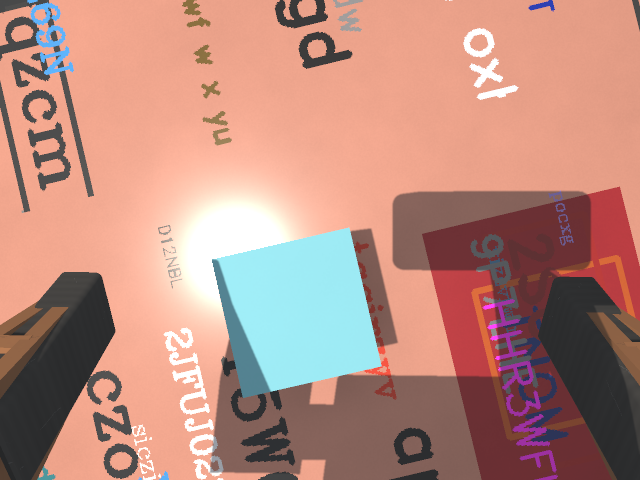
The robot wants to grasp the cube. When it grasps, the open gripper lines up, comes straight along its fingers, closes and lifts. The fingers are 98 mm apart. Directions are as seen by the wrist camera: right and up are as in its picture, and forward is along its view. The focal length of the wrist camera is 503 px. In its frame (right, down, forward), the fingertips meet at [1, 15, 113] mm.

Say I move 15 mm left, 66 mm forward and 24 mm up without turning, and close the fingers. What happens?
It slips out as the fingers close.
